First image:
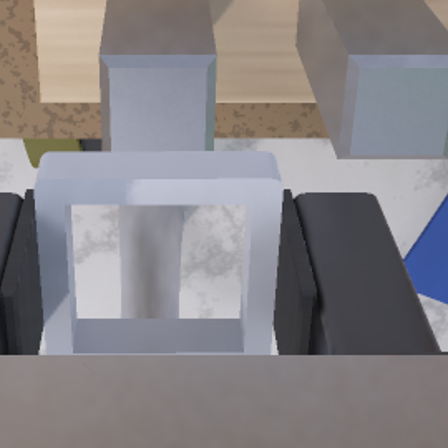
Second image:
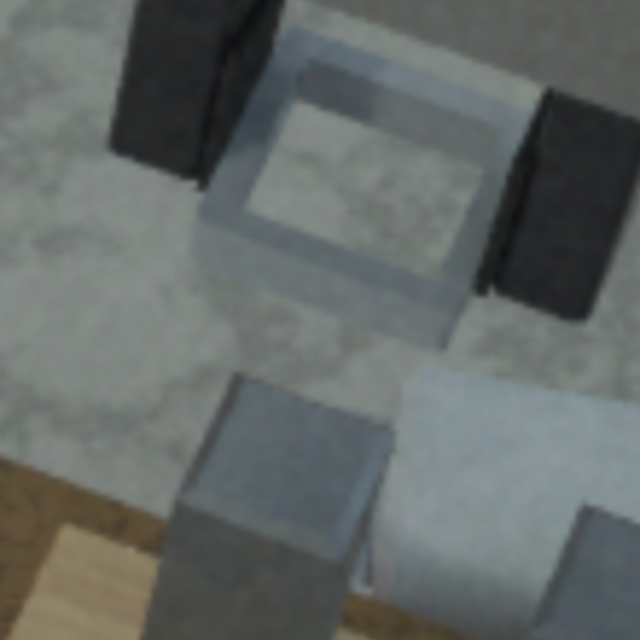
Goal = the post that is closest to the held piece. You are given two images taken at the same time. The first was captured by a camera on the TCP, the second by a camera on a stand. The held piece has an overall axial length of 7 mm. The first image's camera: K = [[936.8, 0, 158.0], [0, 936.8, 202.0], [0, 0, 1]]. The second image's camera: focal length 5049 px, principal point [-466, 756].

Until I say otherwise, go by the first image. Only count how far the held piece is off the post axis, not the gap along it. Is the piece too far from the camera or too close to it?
Too close to the camera, by 0.9 mm.
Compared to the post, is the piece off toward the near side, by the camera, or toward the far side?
Toward the near side, 0.9 mm.
